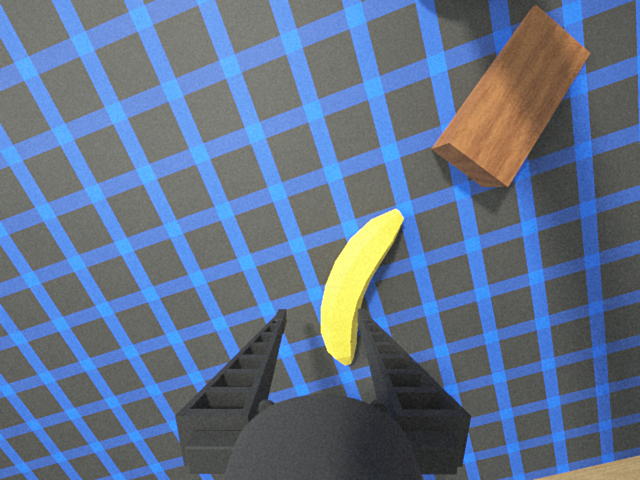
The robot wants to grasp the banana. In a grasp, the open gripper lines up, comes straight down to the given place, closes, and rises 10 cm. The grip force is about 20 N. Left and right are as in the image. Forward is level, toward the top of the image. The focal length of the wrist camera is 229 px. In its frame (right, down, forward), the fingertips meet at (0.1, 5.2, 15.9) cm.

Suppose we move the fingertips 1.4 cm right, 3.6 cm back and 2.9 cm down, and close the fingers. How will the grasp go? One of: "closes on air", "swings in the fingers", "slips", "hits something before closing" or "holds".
holds

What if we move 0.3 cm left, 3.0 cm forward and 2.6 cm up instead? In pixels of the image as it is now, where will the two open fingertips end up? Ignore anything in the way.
(272, 291) and (361, 290)

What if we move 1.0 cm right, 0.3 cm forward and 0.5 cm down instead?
(301, 307) and (370, 307)
